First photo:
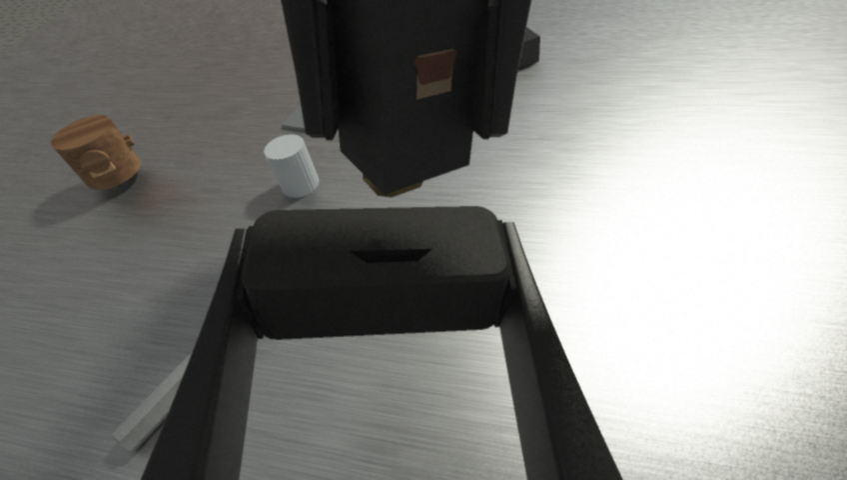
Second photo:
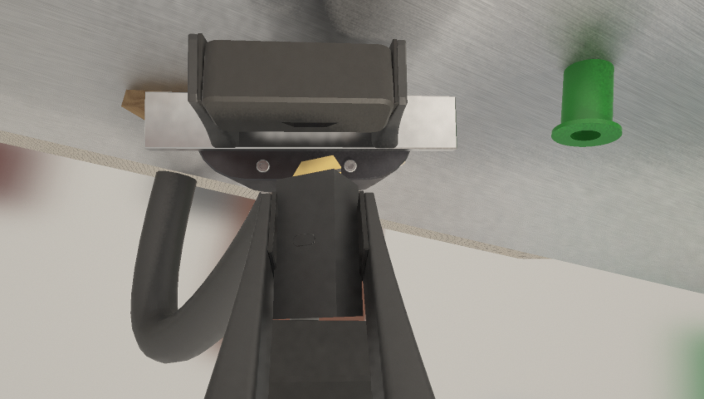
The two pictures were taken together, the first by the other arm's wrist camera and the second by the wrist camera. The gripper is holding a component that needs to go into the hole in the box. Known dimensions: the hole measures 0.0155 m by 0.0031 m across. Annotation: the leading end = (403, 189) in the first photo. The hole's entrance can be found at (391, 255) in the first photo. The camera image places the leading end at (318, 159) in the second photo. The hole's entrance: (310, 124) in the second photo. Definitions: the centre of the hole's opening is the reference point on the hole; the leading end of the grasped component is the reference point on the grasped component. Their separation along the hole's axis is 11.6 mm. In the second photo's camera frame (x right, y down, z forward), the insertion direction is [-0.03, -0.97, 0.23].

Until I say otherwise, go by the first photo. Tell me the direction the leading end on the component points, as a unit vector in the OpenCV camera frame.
[-0.05, 0.75, 0.66]

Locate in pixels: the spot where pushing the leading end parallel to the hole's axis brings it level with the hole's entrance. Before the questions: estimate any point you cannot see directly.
(402, 238)

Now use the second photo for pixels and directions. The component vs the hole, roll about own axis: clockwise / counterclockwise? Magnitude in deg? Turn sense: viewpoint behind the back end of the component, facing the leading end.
Counterclockwise, 29 degrees

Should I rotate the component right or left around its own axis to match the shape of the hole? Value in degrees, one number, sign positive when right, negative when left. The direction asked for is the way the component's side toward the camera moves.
+29

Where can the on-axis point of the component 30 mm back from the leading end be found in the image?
(319, 277)

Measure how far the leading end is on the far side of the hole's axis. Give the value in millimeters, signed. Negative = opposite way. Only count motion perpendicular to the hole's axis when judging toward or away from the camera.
-4.5

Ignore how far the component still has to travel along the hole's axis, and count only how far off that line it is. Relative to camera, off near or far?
Near

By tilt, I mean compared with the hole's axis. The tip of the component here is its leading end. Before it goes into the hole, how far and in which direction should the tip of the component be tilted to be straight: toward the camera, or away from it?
4° toward the camera

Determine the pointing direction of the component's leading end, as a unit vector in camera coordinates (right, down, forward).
[-0.03, -0.96, 0.29]

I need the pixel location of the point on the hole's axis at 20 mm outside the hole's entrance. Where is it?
(310, 195)

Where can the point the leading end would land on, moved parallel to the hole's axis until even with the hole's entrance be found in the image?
(318, 118)

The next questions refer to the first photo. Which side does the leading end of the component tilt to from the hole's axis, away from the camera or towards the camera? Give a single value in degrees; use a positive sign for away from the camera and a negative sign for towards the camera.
-4
